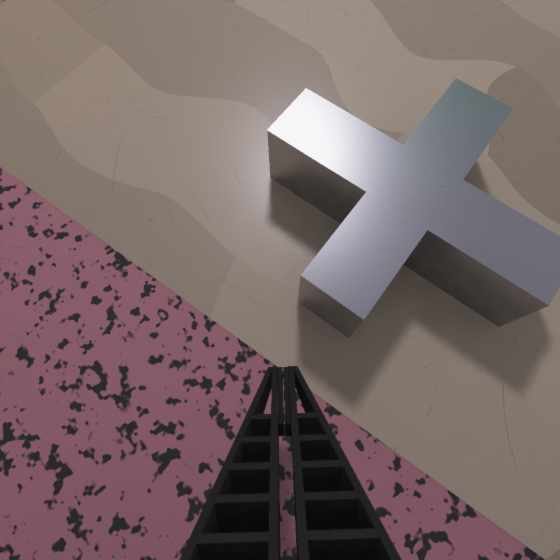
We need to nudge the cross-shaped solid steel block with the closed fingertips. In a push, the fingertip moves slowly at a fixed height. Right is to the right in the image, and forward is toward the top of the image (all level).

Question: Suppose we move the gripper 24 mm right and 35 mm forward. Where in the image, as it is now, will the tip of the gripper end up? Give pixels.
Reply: (353, 266)

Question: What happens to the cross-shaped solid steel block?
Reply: It slides along with almost no turn.

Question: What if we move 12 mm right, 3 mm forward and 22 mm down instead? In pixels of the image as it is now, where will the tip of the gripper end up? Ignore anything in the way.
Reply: (316, 371)

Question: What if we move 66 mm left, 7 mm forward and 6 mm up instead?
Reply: (65, 347)
